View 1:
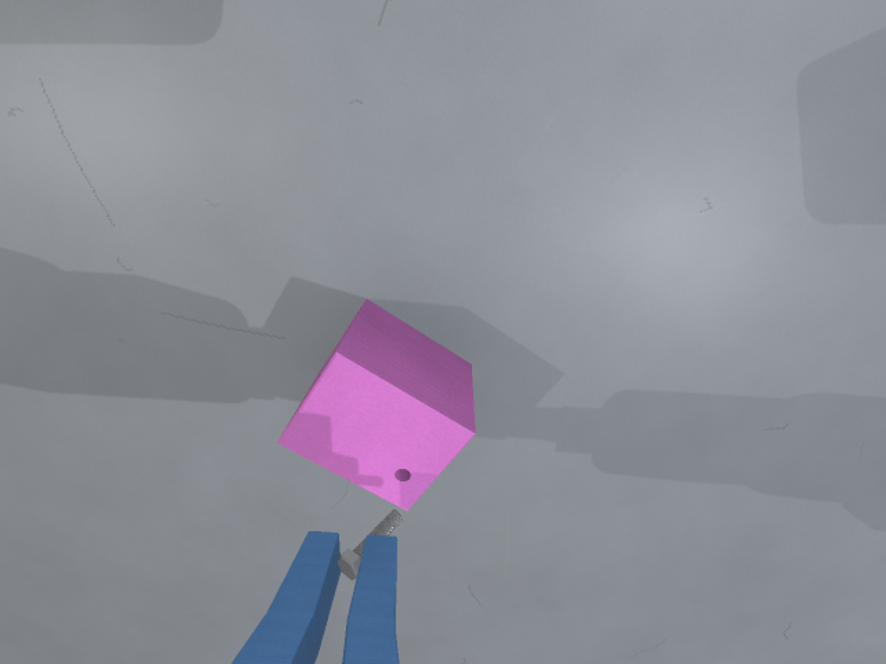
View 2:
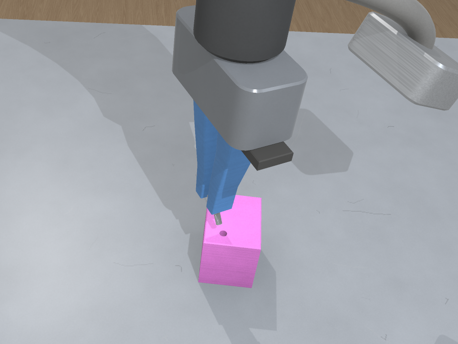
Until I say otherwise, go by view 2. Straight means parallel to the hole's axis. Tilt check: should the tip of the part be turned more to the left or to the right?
left
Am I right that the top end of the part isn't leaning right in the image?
Yes
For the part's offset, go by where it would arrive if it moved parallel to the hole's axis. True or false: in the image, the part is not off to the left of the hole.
False
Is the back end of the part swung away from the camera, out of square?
Yes
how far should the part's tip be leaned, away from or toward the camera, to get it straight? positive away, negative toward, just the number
+26°
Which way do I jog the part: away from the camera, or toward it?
away
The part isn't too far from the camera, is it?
No, it isn't.
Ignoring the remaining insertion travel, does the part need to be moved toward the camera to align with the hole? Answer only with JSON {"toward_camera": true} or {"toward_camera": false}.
{"toward_camera": false}
